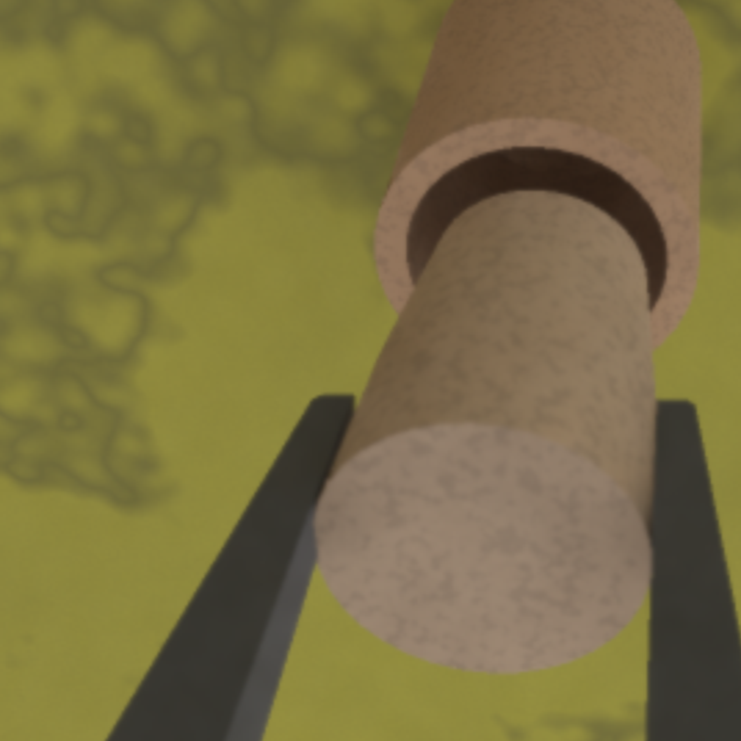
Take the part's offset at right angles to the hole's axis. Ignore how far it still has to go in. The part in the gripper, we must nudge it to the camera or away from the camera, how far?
To the camera, 1.3 mm.
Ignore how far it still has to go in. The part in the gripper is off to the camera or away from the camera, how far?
Away from the camera, 1.3 mm.
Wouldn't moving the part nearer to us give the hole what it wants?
Yes
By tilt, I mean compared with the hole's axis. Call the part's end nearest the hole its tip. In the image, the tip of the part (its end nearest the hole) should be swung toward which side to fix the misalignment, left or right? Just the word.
left
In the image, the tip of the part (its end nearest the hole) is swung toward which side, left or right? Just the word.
right
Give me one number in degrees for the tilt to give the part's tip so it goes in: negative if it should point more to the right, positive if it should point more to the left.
+2°
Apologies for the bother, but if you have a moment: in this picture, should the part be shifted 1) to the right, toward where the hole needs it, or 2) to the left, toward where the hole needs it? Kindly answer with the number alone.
2
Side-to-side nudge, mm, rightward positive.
-0.7 mm
